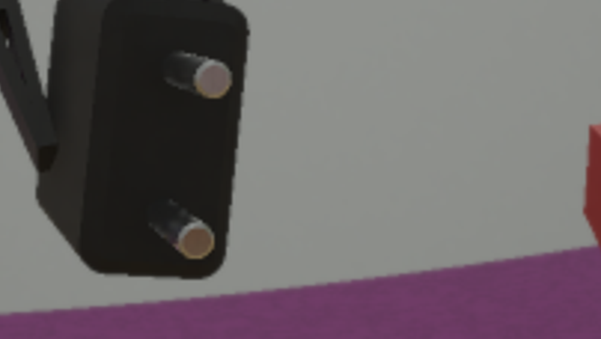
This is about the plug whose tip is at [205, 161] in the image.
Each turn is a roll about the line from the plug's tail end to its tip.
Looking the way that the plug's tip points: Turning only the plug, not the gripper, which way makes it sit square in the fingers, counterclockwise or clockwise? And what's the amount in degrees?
Clockwise, 17°

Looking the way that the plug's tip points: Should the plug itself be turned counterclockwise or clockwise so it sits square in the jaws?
Clockwise

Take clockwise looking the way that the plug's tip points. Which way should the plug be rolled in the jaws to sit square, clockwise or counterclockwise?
Clockwise
